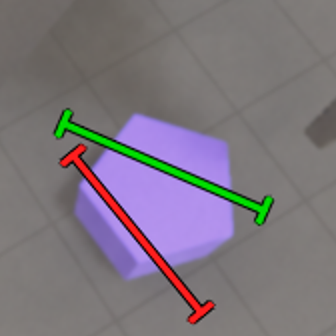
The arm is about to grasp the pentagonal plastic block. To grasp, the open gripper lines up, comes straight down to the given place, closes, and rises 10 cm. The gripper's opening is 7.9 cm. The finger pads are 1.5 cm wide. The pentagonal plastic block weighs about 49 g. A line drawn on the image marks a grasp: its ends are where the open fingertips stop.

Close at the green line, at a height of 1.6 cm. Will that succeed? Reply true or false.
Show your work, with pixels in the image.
Open fingertips: (63, 123) and (264, 210)
Way in: clear.
The fingers overlap it by 1.4 cm from their tips.
Width at the pads: 4.1 cm
Once gripped, the pads press on it about 20° from head-on.
Weight: about 49 g
Center of mass: (153, 201), 1.3 cm horizontally from the middle of where it's gripped
The pads can hold that.
Answer: true
